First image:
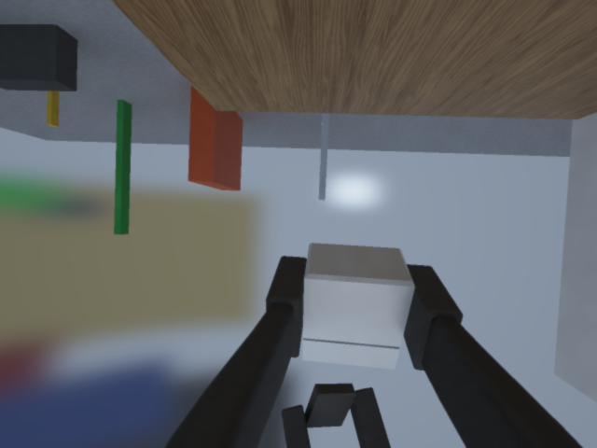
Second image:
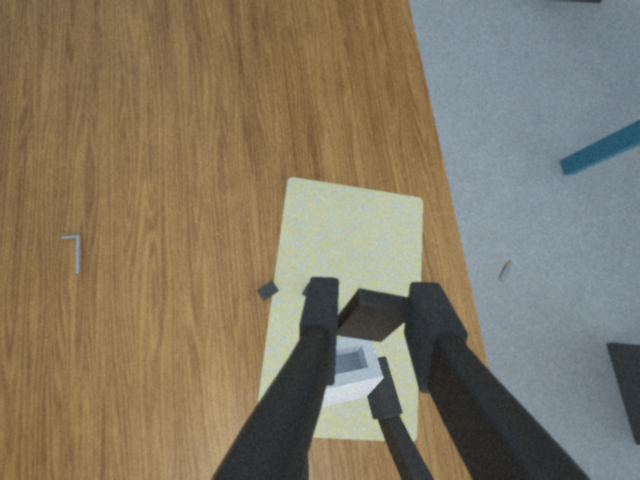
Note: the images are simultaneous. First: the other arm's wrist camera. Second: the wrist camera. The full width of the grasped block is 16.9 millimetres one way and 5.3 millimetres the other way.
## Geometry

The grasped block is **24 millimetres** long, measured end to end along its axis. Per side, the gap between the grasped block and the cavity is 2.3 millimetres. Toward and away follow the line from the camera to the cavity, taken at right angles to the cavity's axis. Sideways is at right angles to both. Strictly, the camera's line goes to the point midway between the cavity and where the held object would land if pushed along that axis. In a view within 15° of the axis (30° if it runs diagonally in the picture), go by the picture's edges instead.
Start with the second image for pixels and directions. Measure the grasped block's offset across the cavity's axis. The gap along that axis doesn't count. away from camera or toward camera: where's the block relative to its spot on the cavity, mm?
away from camera, 2 mm
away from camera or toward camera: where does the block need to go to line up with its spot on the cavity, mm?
toward camera, 2 mm
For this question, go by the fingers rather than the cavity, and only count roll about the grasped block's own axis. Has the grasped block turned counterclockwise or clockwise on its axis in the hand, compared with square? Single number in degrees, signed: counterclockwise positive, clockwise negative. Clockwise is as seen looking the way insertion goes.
2
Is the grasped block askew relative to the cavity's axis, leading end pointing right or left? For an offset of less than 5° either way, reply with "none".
Left
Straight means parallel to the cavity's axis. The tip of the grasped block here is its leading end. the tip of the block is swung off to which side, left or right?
left
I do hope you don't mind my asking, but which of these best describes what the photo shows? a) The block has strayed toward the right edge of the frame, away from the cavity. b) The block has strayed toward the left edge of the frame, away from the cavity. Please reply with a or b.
a
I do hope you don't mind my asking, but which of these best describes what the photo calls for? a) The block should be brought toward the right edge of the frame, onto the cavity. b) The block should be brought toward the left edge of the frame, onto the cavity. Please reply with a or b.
b
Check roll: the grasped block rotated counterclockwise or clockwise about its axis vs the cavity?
Clockwise
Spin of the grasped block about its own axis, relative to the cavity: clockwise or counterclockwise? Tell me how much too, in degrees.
Clockwise, 15°
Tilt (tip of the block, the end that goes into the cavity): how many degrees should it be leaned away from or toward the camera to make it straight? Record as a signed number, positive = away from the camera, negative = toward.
6°
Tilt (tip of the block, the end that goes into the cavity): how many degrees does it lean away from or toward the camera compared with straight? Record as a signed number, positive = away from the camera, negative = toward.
-6°
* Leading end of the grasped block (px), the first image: (336, 388)
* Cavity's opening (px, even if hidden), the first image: (346, 342)
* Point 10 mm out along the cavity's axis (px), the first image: (344, 360)
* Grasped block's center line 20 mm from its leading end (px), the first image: (324, 416)
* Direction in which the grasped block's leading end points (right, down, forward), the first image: [0.20, -0.87, -0.44]
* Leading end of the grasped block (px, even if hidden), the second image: (356, 332)
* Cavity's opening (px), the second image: (340, 360)
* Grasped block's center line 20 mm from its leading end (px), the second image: (381, 306)
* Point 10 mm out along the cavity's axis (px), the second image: (343, 352)
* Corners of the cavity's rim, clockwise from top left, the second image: (312, 353), (361, 344), (368, 367), (317, 378)
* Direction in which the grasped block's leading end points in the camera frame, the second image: [-0.27, 0.60, 0.75]
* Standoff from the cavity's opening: 29 mm
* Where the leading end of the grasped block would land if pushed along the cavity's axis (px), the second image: (344, 358)
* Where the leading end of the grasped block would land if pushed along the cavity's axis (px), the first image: (341, 340)
